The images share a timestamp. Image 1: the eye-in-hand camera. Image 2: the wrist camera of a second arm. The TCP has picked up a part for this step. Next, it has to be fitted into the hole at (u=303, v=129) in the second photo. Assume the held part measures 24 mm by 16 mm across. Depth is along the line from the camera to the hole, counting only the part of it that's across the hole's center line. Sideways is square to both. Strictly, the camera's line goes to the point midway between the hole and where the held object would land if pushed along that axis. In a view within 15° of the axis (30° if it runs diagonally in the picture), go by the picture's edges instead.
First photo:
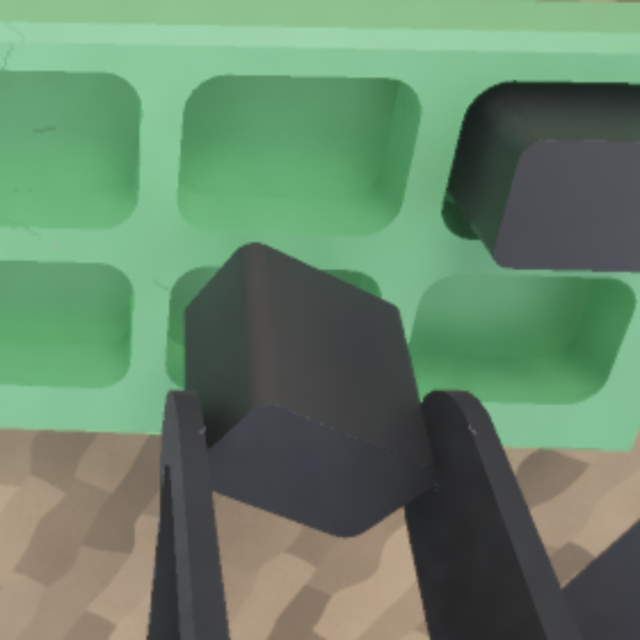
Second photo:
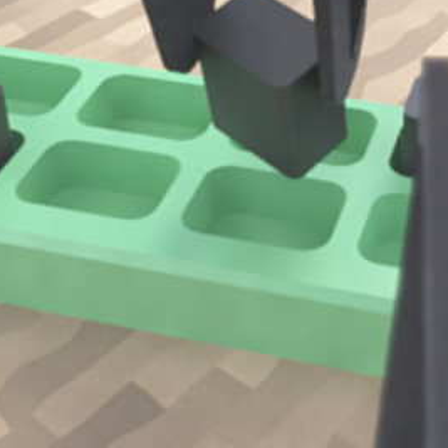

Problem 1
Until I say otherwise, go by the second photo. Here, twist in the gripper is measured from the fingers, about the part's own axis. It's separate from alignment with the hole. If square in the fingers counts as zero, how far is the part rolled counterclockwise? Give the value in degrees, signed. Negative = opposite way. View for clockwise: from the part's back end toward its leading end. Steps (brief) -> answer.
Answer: Across its leading end, its midline runs from x=250, y=152 to x=308, y=103
Square in the fingers, that would run from x=267, y=159 to x=291, y=97
So it's rolled about 27° clockwise
=> -27
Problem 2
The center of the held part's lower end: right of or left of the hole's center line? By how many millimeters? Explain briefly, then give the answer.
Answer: Leading end at x=279, y=127, hole at x=303, y=129
Gap along the axis ≈ 11.4 mm
Pushed straight in, it lands at x=281, y=175
Its miss has a component of 23.7 px left
Scale that way ≈ 4.9 px/mm
Offset = 23.7 / 4.9 = 4.8 mm
=> Left, 4.8 mm
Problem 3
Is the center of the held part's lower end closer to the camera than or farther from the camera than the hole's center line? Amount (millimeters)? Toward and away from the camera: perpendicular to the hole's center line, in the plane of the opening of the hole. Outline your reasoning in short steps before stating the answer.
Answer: The second photo: leading end at x=279, y=127, hole at x=303, y=129
The first photo: leading end at x=290, y=315, hole at x=295, y=159
Let g be the gap along the axis, d the offset away from the second photo's camera, and s the offset to the right in the second photo
s ≈ -4.8 mm
In the second photo it looks 0.4 mm out along the axis: 0.82 g + 0.58 d + 0.01 s = 0.4
In the first photo it looks 17.9 mm out along the axis: 0.4 g - 0.91 d + 0.14 s = 17.9
Solving: g = 11.4 mm, d = -15.4 mm
=> Closer, 15.4 mm
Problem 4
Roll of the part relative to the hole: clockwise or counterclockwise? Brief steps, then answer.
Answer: Across its leading end, its midline runs from x=250, y=152 to x=308, y=103
Matched to the hole, that would run from x=267, y=159 to x=291, y=97
So it's rolled about 28° clockwise
=> Clockwise
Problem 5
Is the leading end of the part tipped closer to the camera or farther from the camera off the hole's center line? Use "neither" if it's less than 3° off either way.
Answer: Farther
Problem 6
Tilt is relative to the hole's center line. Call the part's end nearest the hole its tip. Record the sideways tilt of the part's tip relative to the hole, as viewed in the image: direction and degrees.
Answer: Right, 5°
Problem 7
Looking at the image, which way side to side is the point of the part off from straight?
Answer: Right
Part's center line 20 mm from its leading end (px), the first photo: x=305, y=440
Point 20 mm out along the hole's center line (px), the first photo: x=320, y=228
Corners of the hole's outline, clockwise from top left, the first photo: x=185, y=73, x=429, y=78, x=395, y=237, x=174, y=231
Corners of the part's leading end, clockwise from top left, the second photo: x=207, y=123, x=265, y=76, x=353, y=132, x=296, y=183
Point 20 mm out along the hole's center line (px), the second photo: x=302, y=48
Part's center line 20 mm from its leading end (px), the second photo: x=268, y=54
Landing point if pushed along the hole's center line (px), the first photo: x=279, y=272
